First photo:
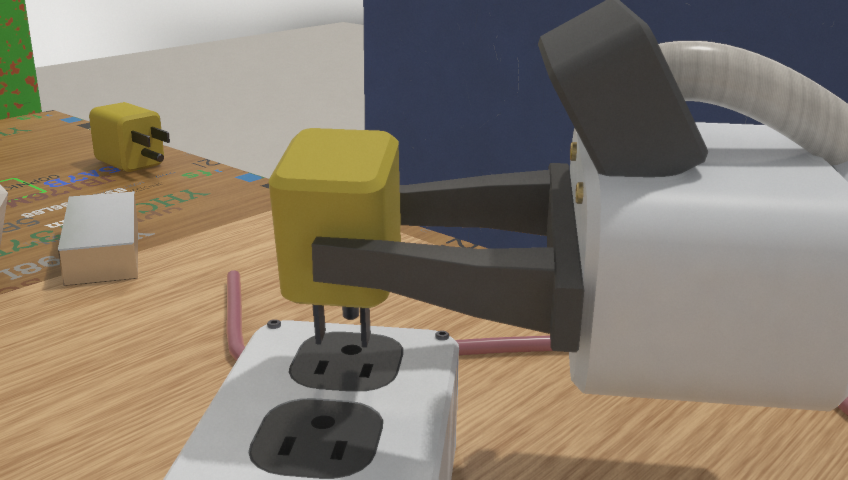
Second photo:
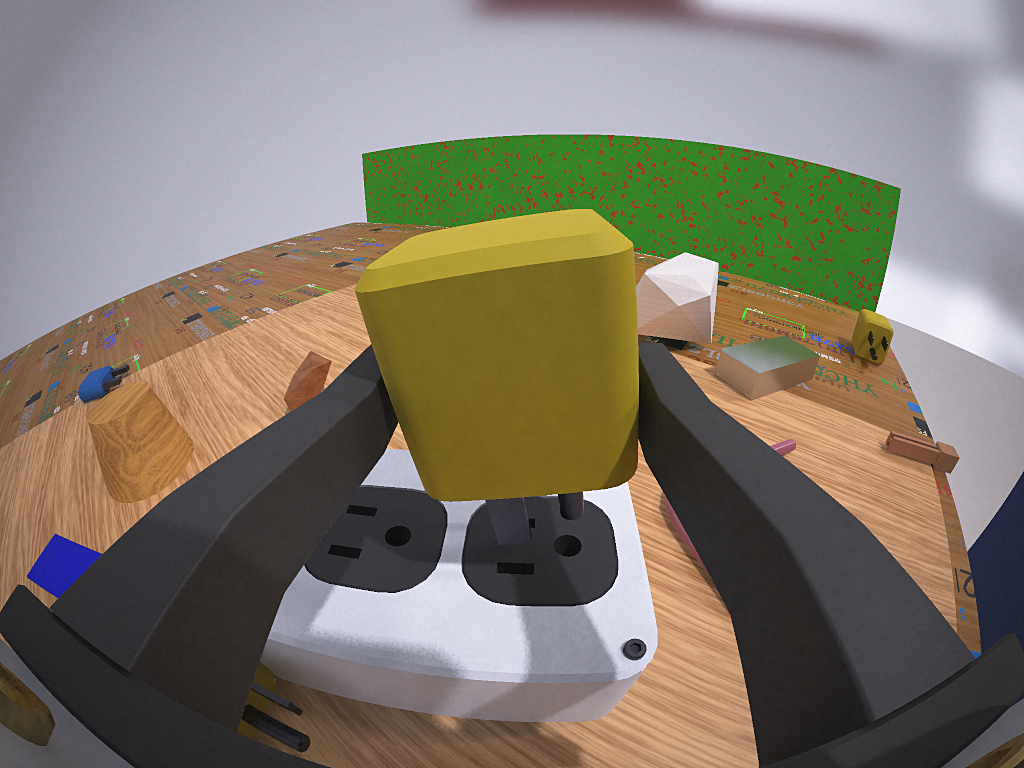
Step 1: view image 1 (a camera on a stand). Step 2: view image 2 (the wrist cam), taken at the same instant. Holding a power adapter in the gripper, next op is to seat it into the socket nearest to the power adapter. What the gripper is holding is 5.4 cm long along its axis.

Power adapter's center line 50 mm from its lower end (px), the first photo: (336, 168)
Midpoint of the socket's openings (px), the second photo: (540, 545)
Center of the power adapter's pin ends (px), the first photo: (347, 328)
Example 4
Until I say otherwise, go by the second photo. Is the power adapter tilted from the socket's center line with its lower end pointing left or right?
Right
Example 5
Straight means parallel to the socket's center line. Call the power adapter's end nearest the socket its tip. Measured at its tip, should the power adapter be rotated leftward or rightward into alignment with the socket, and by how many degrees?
Leftward, 9°
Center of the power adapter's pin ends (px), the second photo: (542, 515)
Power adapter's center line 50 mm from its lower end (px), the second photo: (497, 260)
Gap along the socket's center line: 1.0 cm
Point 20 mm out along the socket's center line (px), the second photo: (545, 479)
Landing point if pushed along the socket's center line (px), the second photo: (540, 545)
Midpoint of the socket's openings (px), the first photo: (347, 359)
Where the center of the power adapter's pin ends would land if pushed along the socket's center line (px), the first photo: (347, 359)
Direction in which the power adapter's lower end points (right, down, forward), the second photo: [0.16, 0.86, 0.49]
